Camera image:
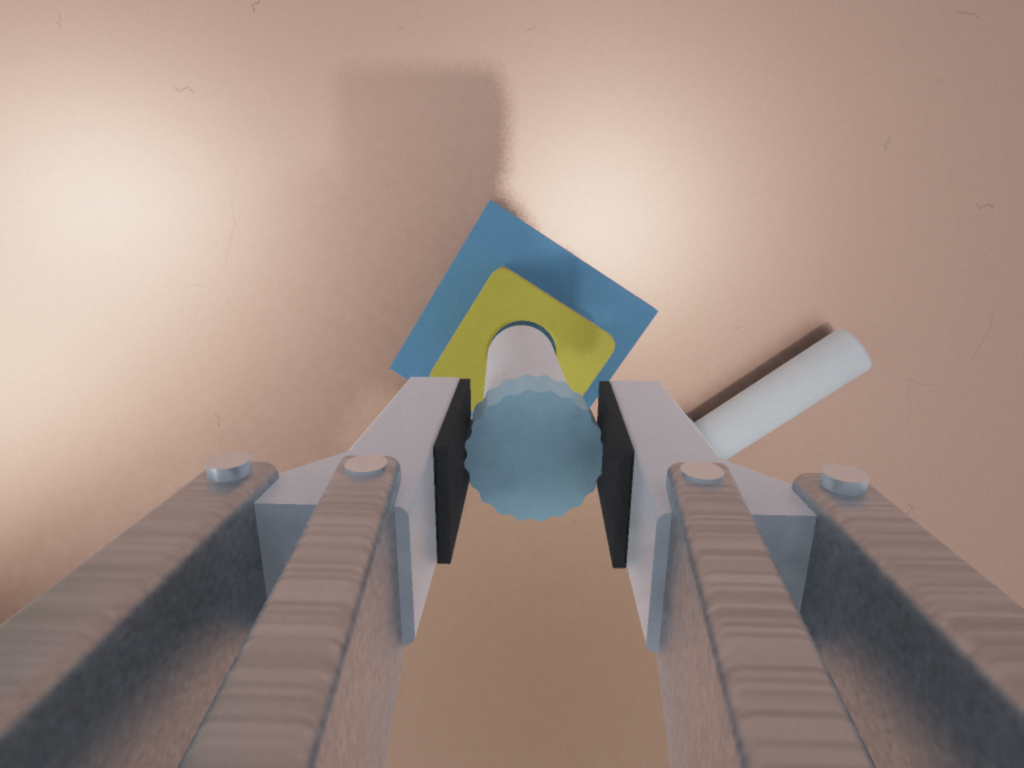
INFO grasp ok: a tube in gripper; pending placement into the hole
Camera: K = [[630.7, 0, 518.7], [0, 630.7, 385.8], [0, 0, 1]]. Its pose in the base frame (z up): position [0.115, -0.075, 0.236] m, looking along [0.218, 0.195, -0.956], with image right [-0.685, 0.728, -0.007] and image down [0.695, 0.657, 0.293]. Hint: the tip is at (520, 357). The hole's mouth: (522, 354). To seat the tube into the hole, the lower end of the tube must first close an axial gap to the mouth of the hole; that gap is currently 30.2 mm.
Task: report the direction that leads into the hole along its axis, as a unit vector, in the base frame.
[0.00, 0.00, -1.00]
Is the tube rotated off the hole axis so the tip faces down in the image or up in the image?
down
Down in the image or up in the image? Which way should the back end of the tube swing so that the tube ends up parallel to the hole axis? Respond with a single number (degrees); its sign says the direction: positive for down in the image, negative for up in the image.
2
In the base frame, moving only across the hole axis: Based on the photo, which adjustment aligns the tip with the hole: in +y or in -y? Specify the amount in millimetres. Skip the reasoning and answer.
+y, 5.0 mm
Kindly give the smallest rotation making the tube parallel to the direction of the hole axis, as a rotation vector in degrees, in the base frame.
[0, 3, 0]
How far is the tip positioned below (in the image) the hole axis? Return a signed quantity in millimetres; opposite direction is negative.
-6.8
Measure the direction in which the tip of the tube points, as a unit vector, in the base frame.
[0.05, 0.00, -1.00]
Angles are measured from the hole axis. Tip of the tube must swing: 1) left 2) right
2
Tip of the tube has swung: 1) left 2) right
1
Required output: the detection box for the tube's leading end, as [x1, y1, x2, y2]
[491, 328, 550, 386]
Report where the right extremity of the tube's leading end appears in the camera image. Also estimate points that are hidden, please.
(550, 357)
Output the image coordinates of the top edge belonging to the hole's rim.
(522, 321)
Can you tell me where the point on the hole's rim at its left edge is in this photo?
(488, 354)
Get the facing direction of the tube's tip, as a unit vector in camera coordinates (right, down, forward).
[-0.03, -0.26, 0.96]
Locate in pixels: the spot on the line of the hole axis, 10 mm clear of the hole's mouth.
(522, 362)
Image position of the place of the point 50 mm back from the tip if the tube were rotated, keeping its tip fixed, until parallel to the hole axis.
(519, 421)
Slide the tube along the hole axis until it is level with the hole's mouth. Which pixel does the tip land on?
(521, 333)
